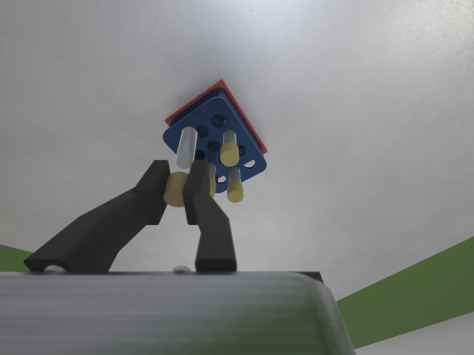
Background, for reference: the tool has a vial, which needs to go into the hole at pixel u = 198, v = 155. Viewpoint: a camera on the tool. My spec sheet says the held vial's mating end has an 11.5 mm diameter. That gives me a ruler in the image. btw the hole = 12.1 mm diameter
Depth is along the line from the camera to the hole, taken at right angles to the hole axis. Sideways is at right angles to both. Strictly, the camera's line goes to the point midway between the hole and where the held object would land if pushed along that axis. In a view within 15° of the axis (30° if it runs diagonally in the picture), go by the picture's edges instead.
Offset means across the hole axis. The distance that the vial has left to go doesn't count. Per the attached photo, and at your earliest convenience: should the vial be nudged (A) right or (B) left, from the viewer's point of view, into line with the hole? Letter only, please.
A
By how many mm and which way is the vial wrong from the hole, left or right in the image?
12.0 mm left
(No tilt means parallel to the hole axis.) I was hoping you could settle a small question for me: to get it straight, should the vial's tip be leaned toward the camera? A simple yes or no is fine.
No
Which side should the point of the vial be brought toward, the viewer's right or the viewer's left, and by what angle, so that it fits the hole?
The viewer's right, 4°
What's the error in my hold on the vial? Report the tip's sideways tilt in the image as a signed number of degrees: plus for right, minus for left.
-4°
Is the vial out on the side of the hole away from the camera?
No
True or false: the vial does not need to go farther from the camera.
False
